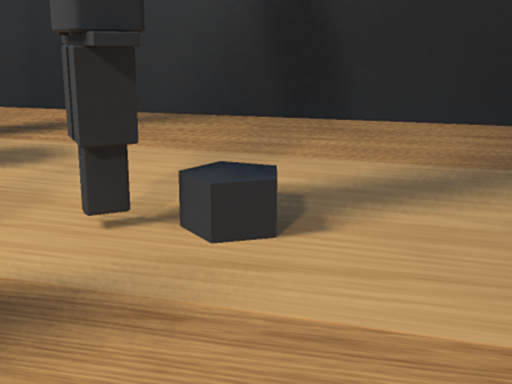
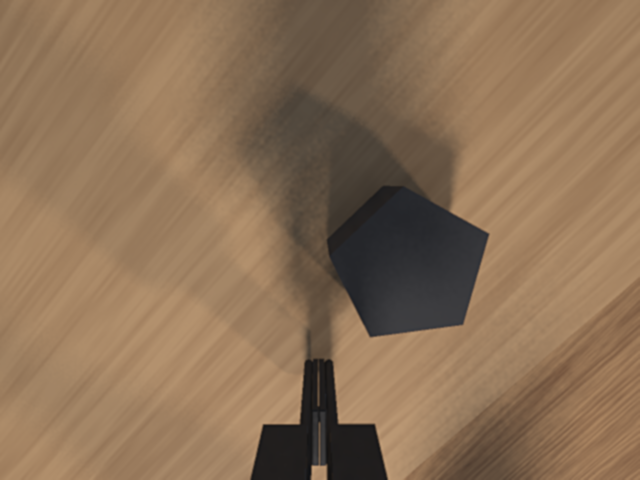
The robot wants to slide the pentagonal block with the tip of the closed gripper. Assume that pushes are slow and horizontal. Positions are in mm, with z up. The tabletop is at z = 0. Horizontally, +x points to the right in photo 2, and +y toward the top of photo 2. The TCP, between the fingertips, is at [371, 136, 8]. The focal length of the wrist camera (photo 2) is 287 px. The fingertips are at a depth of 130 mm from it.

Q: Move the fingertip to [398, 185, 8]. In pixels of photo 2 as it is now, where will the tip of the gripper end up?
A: [383, 275]

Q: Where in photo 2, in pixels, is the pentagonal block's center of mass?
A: [398, 258]

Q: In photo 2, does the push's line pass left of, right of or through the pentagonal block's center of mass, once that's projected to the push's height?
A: Through it

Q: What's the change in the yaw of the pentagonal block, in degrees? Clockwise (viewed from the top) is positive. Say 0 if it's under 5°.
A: 0
